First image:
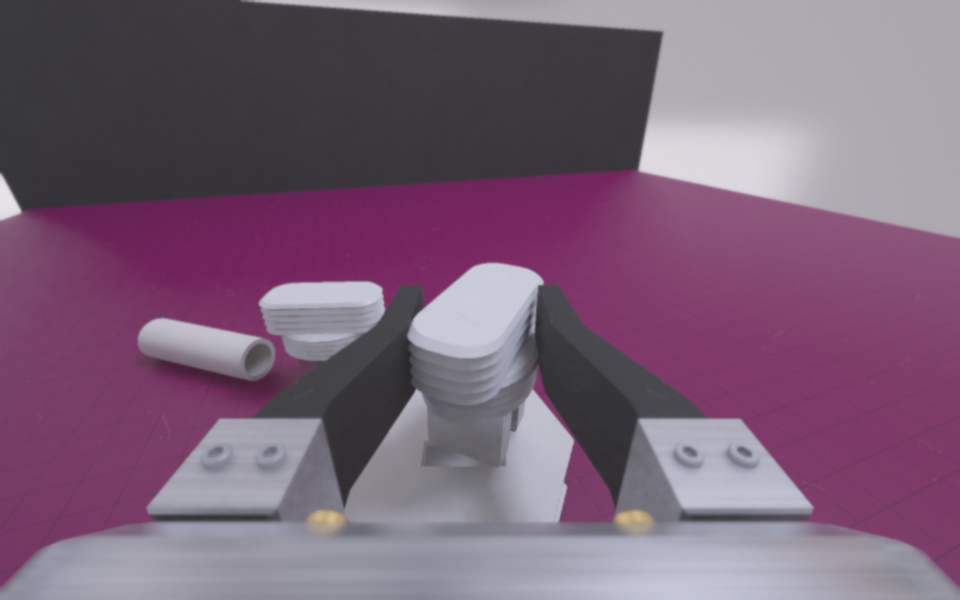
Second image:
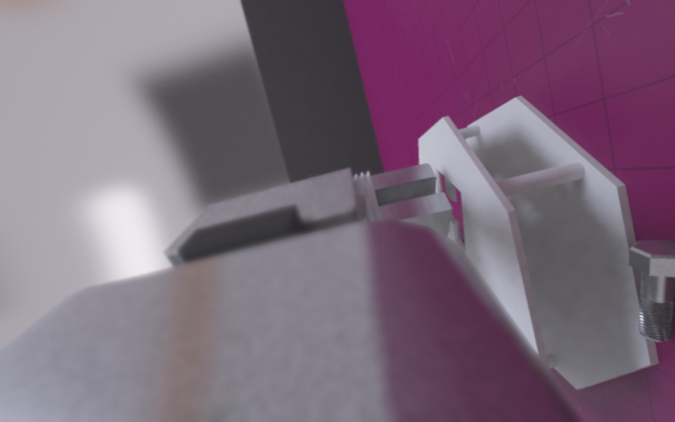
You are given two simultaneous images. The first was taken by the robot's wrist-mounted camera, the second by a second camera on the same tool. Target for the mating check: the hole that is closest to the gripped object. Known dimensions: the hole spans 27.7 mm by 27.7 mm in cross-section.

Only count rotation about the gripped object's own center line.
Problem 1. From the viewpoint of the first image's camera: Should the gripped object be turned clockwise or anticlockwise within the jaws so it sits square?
anticlockwise
